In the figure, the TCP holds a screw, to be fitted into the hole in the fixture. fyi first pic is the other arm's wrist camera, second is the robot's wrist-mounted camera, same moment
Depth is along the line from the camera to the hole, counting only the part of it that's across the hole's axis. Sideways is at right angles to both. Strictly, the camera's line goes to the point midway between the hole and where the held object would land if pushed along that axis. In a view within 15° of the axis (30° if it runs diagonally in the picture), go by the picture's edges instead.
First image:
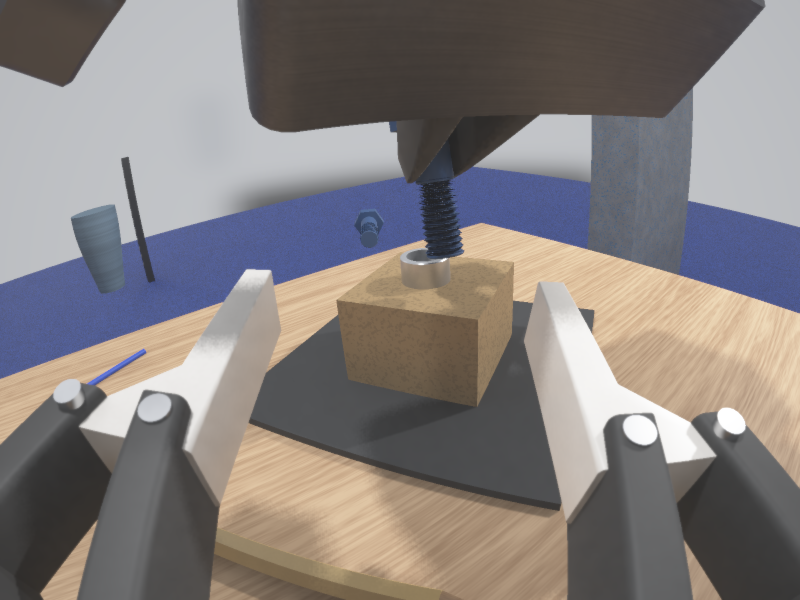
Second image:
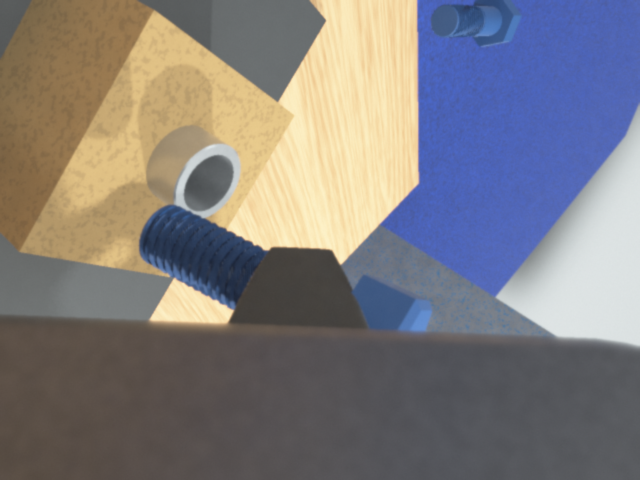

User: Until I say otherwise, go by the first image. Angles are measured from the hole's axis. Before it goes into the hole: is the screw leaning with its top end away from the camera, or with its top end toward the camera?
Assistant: away
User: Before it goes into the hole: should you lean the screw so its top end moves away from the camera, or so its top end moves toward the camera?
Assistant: toward
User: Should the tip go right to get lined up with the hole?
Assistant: No
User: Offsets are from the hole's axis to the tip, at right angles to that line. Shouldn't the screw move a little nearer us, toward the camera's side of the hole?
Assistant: No
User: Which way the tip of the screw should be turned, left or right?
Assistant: It should be turned to the left.
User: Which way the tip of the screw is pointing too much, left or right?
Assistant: It points too much to the right.
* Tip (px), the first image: [445, 255]
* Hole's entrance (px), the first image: [424, 255]
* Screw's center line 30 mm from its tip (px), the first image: [434, 181]
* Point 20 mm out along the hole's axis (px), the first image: [422, 211]
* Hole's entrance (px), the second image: [209, 183]
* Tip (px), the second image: [161, 233]
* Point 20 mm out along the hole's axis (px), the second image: [262, 221]
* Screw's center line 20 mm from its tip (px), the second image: [227, 267]
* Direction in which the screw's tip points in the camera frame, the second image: [-0.84, -0.39, 0.37]
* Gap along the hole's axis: 5.6 mm
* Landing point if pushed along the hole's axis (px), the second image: [147, 222]
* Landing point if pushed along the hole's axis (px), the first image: [445, 268]
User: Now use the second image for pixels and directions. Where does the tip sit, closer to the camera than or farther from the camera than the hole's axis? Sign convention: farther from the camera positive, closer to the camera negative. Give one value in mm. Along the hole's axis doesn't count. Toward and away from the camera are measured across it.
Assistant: -9.3
